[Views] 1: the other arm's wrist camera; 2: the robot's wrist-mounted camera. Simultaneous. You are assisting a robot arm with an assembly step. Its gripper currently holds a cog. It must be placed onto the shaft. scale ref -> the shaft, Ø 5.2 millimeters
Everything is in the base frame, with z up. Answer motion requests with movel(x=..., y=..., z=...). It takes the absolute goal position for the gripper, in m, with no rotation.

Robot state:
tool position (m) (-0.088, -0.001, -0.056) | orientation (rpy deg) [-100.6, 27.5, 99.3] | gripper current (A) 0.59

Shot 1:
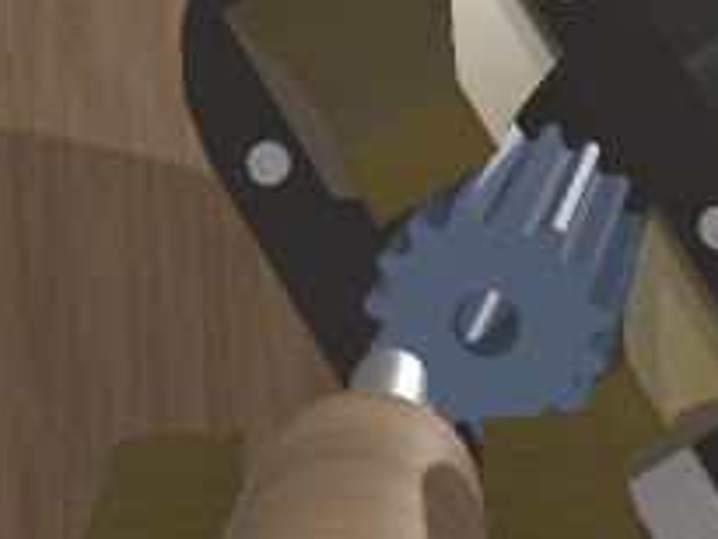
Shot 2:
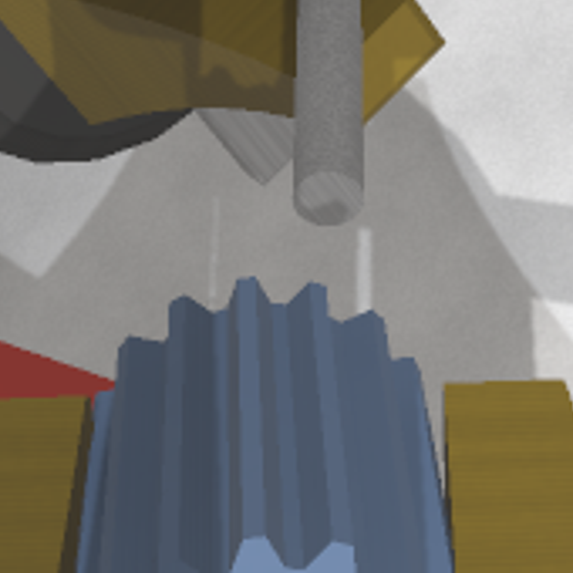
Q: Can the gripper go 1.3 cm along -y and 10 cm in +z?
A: movel(x=-0.088, y=-0.014, z=0.044)
